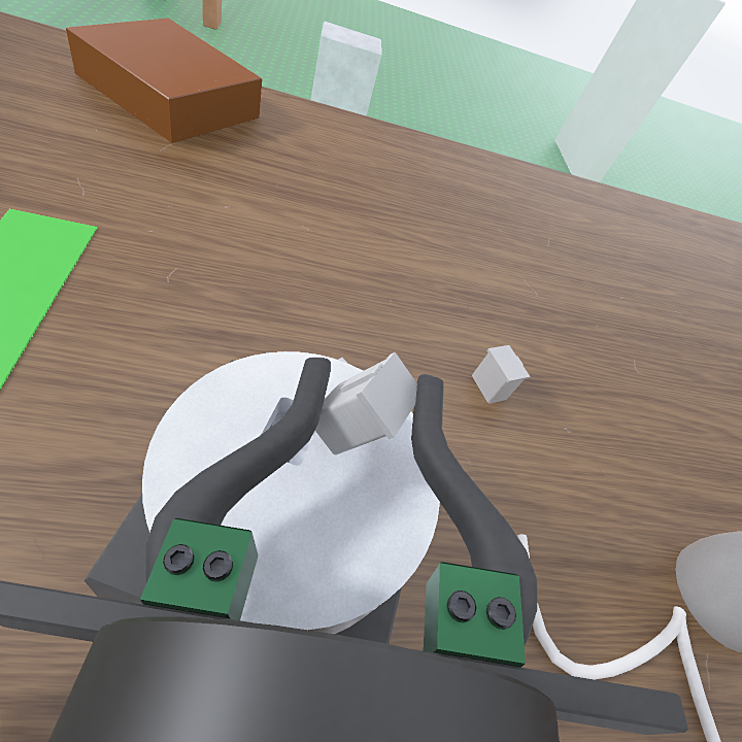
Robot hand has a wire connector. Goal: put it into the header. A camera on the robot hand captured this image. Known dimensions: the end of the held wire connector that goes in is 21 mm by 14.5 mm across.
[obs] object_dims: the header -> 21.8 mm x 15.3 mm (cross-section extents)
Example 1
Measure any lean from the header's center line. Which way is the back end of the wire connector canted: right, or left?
It's canted right.

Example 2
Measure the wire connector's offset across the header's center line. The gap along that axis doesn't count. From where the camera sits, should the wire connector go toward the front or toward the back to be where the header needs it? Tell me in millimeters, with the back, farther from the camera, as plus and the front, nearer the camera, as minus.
-3 mm

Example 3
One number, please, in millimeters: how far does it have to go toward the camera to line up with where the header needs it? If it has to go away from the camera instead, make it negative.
+3 mm

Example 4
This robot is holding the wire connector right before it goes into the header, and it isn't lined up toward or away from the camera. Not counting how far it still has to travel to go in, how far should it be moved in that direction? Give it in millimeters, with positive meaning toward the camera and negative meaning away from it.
+3 mm

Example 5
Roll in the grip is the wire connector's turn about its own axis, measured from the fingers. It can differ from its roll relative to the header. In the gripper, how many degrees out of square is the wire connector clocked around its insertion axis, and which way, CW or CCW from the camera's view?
26° CW

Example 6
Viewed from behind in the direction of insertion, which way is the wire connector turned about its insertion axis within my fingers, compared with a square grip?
Clockwise

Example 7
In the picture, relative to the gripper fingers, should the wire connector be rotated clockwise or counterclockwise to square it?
It should be rotated counterclockwise.

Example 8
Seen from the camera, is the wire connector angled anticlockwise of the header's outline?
No

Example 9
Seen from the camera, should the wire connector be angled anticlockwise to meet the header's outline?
Yes

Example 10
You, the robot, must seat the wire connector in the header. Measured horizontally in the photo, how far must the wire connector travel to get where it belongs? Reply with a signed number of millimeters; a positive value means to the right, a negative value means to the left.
-13 mm

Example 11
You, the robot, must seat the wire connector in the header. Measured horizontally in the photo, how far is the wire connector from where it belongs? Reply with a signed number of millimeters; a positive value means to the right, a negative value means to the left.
+13 mm
